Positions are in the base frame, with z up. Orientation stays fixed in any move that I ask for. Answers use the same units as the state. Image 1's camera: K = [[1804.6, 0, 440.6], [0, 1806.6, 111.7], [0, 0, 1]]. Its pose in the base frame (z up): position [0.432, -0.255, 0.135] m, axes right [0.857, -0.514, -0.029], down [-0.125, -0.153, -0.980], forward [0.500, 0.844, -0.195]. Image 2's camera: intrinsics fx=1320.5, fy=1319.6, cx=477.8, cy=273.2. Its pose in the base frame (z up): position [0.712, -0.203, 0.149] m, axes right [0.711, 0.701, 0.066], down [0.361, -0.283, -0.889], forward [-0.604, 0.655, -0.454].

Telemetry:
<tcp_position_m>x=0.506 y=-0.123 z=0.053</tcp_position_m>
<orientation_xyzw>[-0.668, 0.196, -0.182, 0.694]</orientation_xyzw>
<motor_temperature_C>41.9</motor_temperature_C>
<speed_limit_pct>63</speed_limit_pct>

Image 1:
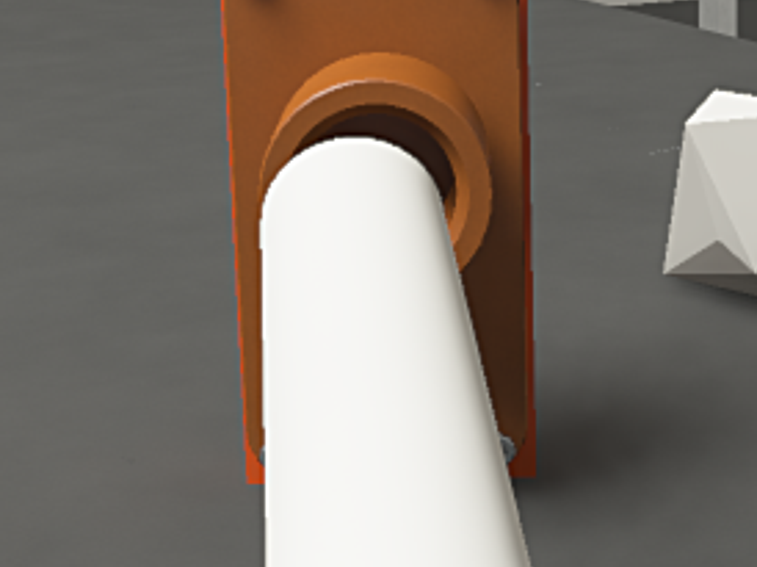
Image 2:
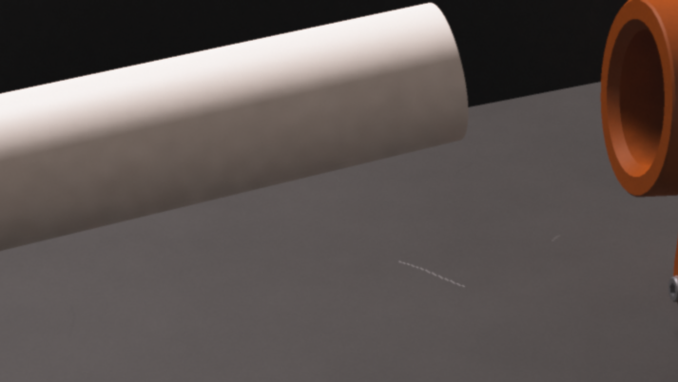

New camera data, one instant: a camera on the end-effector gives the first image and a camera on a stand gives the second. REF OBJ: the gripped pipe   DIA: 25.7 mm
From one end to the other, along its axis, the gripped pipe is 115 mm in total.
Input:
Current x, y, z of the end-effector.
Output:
x=0.506 y=-0.123 z=0.053

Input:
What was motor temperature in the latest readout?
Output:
41.9 C
